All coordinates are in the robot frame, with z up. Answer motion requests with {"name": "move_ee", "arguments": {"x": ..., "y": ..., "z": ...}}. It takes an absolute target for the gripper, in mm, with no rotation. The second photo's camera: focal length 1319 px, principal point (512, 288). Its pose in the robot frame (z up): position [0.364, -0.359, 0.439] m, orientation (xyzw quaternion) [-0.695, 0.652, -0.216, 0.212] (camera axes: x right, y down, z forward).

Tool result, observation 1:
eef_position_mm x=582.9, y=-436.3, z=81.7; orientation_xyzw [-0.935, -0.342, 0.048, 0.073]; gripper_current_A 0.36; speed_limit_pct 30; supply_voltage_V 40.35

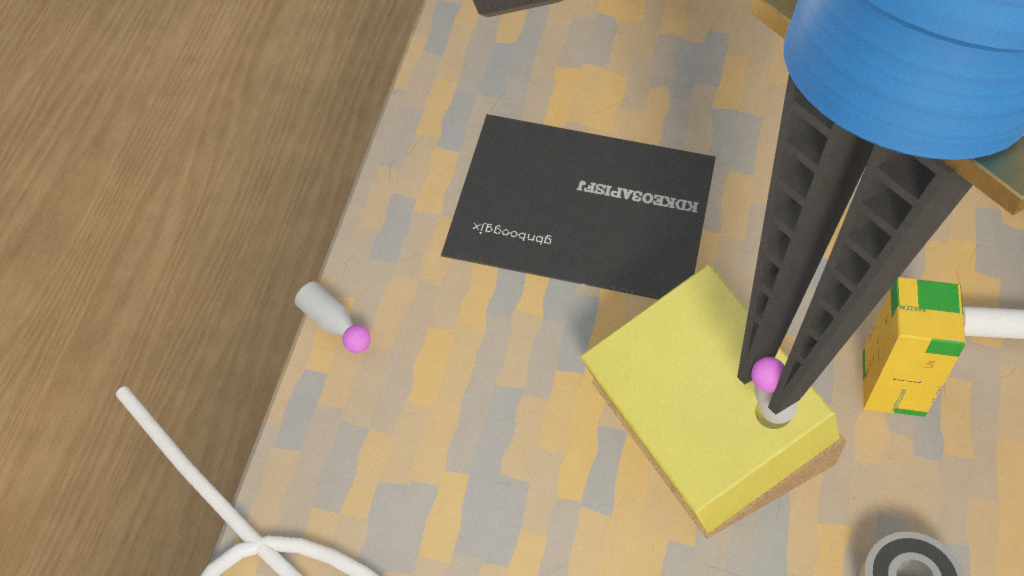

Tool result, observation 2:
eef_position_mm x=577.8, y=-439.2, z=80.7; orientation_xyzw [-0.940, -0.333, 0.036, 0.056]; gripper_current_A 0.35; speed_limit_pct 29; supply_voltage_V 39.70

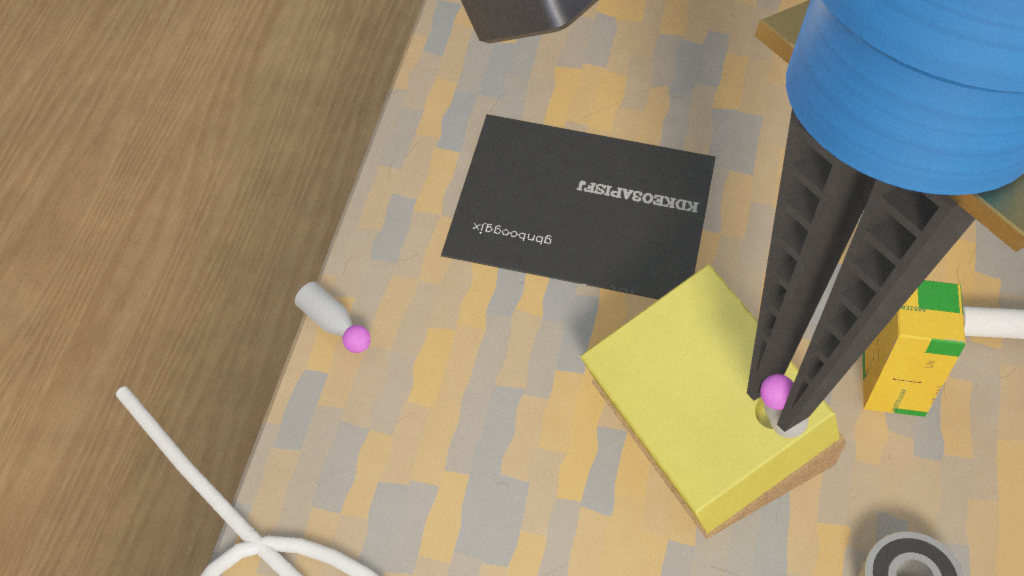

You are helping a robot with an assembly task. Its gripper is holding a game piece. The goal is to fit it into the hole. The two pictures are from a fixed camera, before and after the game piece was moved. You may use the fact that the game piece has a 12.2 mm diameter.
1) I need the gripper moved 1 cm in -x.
{"name": "move_ee", "arguments": {"x": 567.8, "y": -439.2, "z": 80.7}}
